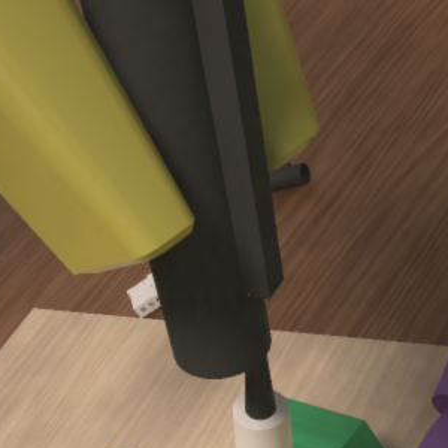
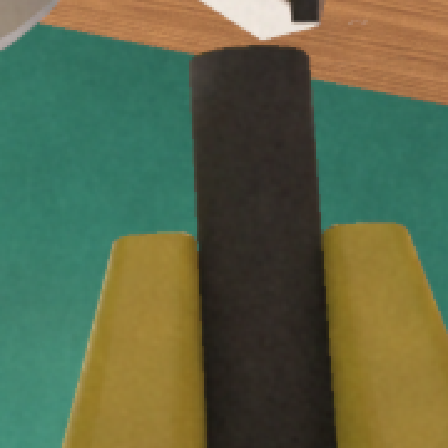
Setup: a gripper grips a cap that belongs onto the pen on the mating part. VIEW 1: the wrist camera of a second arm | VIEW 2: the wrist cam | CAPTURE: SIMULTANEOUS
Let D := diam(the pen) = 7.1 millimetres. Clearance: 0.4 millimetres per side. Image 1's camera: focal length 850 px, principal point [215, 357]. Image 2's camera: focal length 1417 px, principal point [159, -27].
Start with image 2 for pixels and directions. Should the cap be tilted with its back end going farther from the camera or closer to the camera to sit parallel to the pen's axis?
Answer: Farther
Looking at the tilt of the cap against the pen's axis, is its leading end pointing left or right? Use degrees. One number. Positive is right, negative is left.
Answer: 0
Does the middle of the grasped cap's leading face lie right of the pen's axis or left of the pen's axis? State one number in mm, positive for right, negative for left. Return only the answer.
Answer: -5
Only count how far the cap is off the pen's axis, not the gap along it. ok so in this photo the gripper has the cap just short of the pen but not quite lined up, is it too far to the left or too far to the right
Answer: too far to the left
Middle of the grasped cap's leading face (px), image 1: [222, 348]
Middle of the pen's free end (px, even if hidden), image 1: [254, 340]
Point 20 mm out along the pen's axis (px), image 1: [238, 174]
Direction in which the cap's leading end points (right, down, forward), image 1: [0.17, 0.75, 0.63]
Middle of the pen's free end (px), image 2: [304, 22]
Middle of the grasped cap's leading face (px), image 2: [248, 56]
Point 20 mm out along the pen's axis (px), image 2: [321, 271]
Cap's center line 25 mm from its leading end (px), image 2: [267, 373]
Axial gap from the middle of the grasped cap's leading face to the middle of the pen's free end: 3 mm
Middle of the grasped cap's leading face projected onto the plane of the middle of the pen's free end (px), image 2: [246, 25]
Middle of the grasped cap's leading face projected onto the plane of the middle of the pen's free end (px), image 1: [225, 366]
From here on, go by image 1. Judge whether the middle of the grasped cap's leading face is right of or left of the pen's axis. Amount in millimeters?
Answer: Left, 3 mm
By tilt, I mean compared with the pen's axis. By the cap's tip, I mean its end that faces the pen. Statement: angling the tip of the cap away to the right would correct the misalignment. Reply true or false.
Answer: false
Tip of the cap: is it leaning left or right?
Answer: Right.
